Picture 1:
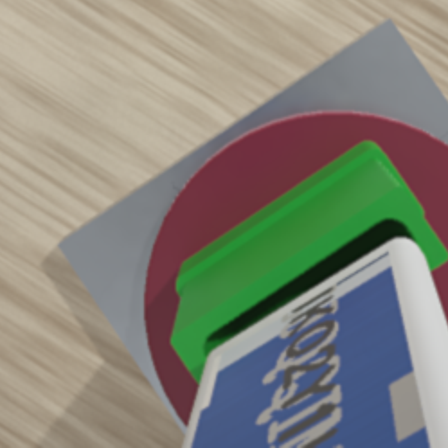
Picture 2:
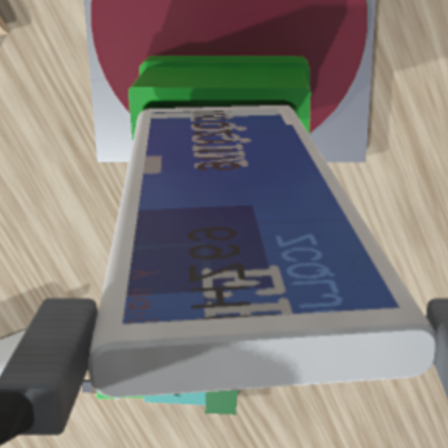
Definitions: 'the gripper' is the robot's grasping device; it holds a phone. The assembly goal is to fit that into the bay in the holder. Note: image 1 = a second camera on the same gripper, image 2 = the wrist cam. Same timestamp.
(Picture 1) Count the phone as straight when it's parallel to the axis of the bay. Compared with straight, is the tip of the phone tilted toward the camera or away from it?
The tip is tilted 3° toward the camera.
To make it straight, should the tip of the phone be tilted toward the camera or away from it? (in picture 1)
The tip should be tilted 3° away from the camera.
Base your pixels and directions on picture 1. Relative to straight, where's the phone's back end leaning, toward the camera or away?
It's leaning away from the camera.
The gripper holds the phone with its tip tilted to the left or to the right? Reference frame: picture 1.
The tip is tilted to the right.
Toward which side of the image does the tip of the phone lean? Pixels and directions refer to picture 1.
Right
